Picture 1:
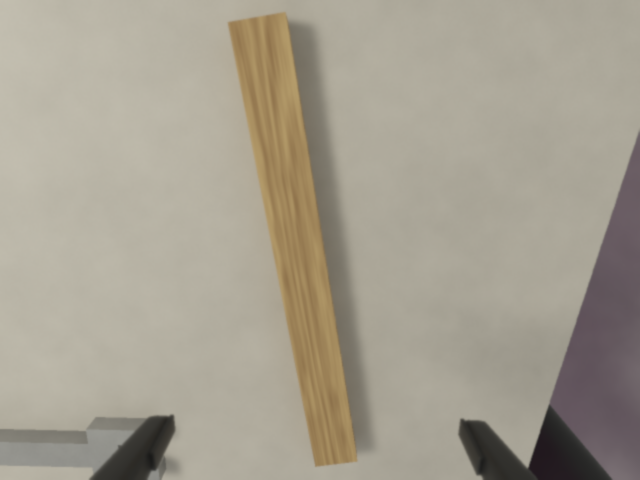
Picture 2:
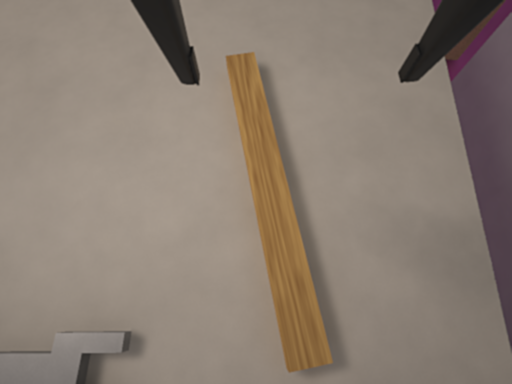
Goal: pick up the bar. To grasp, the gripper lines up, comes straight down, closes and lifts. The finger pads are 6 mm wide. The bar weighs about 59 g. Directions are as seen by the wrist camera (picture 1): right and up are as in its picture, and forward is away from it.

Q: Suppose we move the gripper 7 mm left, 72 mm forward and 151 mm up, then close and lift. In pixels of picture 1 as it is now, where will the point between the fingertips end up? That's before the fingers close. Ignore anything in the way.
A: [302, 37]

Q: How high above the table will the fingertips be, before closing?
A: 8 mm

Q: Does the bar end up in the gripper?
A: Yes

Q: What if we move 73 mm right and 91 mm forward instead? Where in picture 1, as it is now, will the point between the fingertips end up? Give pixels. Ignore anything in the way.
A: [456, 342]

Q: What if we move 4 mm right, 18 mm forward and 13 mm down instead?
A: [328, 436]
